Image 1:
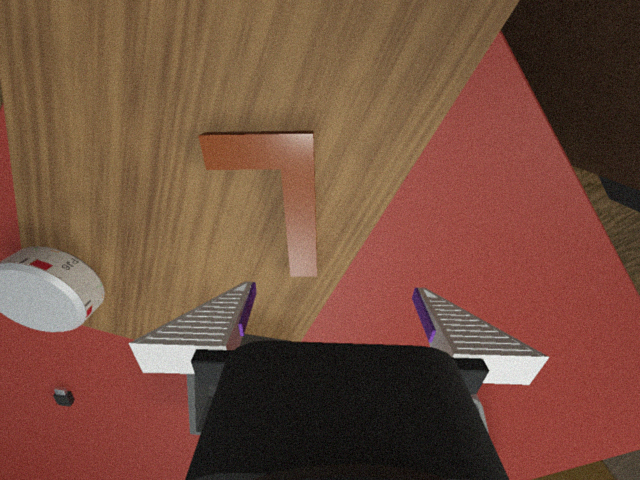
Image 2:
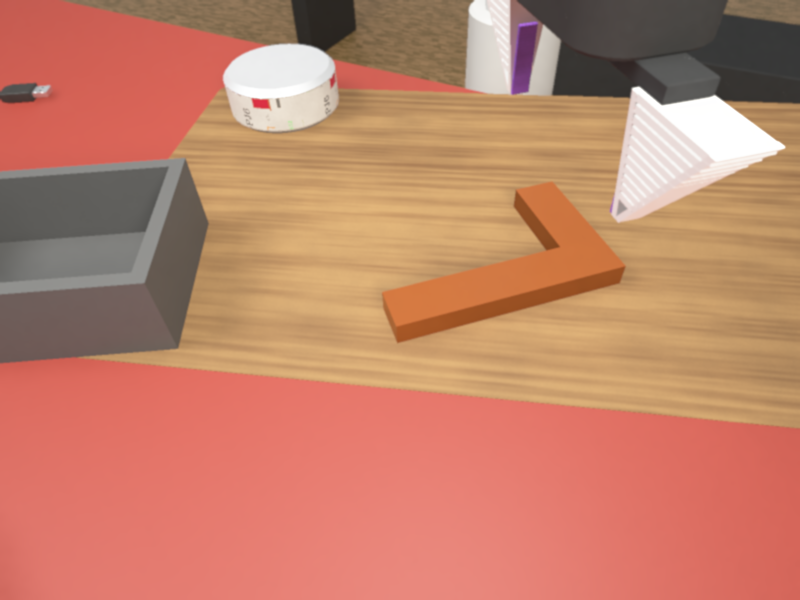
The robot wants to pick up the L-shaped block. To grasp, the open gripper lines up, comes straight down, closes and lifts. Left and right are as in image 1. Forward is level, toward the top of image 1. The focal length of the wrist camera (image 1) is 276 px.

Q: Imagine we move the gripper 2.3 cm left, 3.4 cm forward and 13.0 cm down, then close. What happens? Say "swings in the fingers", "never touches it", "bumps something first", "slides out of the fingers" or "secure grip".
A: bumps something first

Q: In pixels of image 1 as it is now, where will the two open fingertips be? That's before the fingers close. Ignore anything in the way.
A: [256, 157] and [352, 161]
